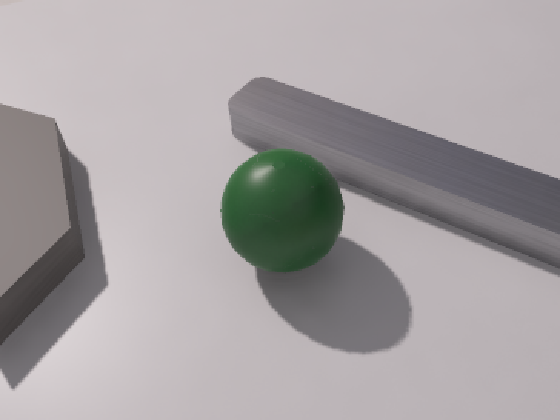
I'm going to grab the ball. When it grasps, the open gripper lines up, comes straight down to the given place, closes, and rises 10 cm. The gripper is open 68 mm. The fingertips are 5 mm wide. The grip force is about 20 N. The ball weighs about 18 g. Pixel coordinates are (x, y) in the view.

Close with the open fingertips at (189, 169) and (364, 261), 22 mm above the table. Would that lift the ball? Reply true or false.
true
